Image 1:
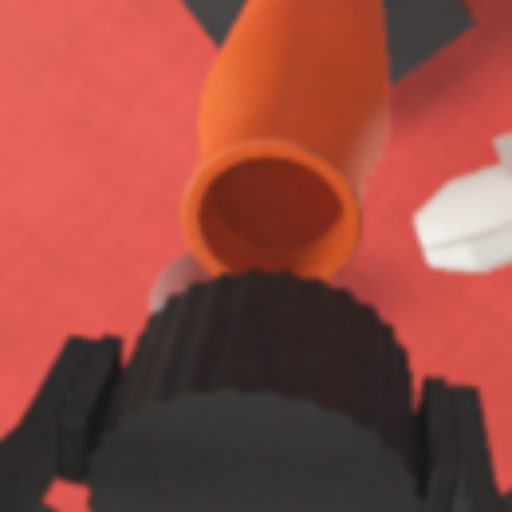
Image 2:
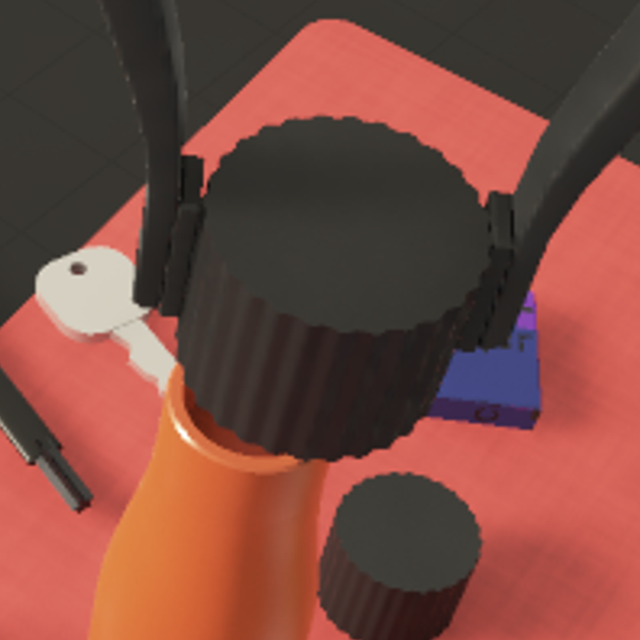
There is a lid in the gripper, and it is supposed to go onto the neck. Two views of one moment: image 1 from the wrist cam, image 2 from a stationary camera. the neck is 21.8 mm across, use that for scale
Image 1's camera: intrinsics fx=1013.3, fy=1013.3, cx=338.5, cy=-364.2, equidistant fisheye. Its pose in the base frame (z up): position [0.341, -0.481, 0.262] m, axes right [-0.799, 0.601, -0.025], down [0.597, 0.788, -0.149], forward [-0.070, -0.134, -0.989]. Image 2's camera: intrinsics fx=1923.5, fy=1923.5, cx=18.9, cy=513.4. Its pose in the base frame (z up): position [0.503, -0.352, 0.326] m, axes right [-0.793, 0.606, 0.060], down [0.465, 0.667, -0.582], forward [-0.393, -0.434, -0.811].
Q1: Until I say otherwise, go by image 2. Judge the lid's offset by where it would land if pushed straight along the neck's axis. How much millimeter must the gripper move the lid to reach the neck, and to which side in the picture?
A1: 4.4 mm to the left

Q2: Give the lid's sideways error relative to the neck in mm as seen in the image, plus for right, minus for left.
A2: +4.4 mm

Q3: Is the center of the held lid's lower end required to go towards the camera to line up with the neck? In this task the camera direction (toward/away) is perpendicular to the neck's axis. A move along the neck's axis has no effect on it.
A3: no

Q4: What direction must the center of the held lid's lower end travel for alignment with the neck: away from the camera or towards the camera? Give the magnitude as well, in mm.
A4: 9.4 mm away

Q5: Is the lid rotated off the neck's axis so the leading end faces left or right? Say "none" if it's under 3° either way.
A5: none
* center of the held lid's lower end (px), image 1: [271, 381]
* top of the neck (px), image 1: [271, 222]
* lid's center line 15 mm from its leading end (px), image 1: [257, 468]
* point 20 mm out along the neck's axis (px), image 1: [254, 298]
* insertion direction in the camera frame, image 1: [0.03, 0.15, 0.99]
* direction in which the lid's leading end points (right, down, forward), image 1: [0.02, 0.11, 0.99]
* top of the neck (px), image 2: [255, 399]
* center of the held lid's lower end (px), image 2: [307, 352]
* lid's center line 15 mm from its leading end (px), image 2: [334, 262]
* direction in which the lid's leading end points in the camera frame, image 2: [-0.06, 0.55, 0.83]
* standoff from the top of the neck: 20.7 mm
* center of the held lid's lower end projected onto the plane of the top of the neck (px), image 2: [275, 466]
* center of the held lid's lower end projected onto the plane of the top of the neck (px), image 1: [285, 294]

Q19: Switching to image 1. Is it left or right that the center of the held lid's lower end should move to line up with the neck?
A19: left

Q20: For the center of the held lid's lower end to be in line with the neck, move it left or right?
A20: left
